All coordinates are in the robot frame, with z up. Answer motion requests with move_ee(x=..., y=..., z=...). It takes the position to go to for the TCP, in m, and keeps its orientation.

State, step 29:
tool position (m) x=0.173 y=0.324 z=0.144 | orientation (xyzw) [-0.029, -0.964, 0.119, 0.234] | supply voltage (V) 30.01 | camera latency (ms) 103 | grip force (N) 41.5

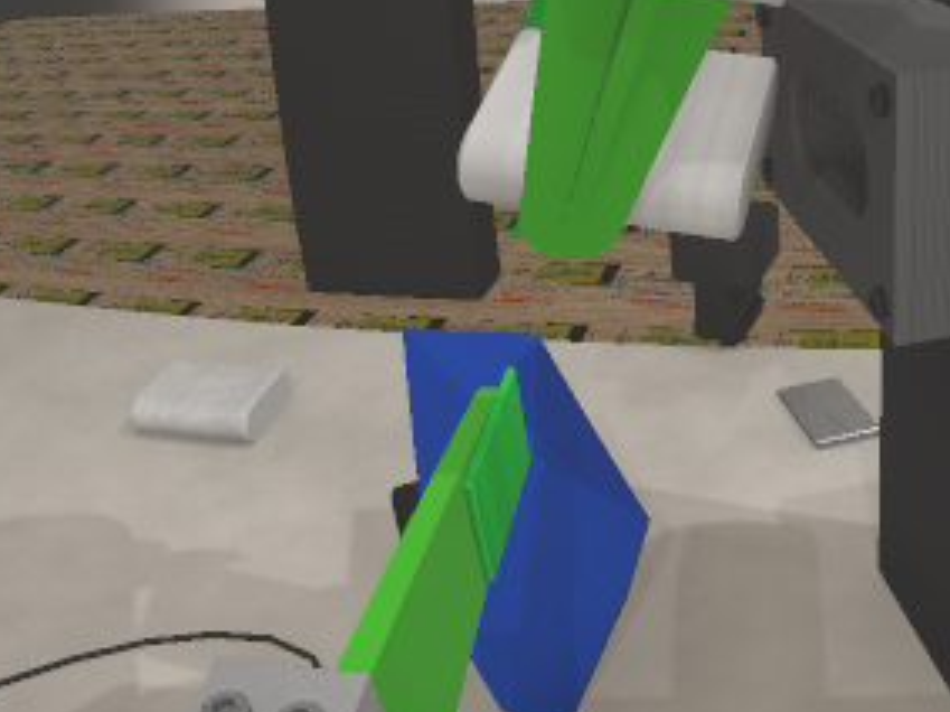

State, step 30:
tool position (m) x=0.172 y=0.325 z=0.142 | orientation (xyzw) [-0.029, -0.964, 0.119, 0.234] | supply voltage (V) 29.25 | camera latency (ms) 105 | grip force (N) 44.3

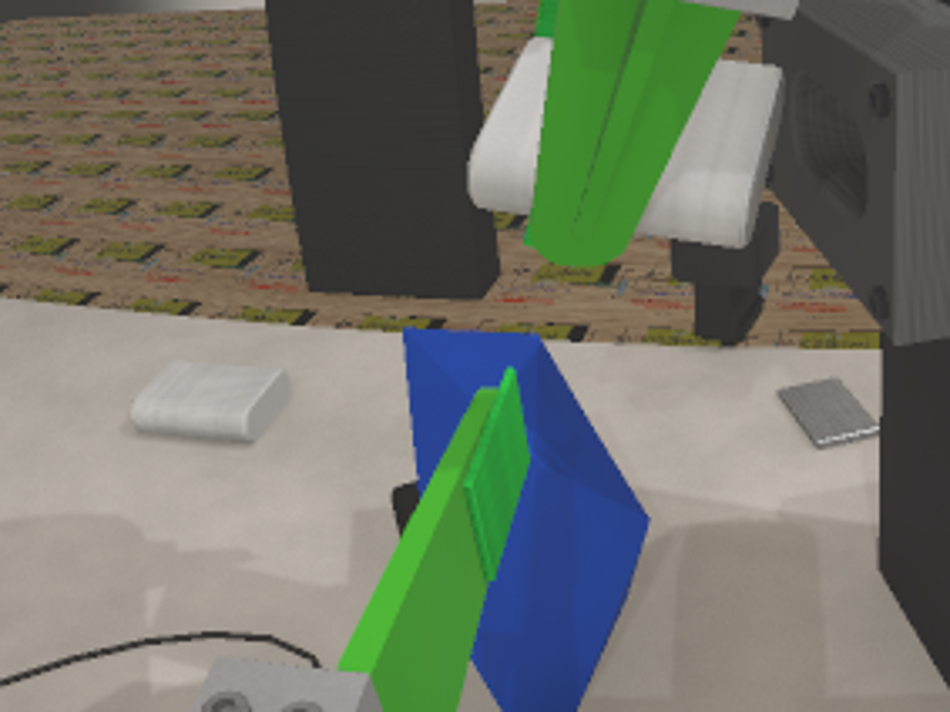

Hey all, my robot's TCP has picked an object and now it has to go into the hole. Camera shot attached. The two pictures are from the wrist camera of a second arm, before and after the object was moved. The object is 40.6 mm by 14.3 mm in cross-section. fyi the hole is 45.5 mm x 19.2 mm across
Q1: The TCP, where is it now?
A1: x=0.172 y=0.325 z=0.142
